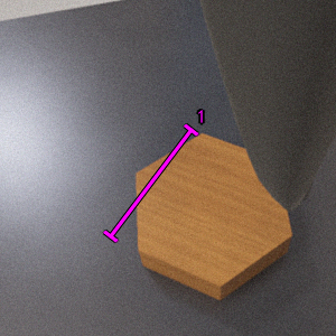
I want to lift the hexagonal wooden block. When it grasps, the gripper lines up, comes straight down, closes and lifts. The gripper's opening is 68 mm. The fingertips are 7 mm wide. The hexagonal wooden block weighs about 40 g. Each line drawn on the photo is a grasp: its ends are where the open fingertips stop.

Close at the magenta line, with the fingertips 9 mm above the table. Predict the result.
It slips out as the fingers close.
